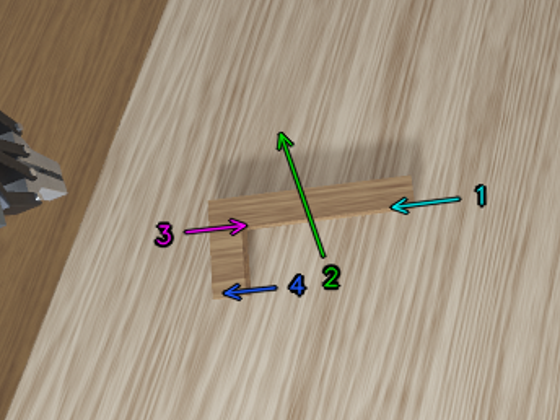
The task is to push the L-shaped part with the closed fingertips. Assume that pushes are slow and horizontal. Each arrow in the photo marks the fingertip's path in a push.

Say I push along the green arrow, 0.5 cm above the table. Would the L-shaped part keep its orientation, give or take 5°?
No.
